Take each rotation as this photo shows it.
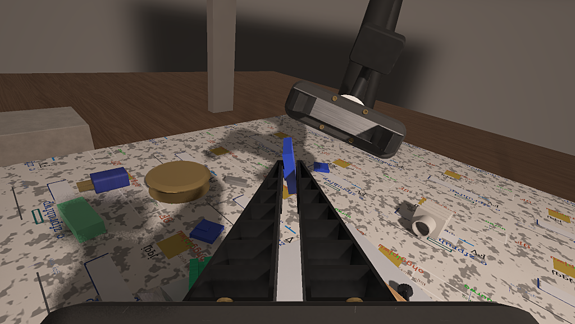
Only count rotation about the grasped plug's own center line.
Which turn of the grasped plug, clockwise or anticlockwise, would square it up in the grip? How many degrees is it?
8° clockwise
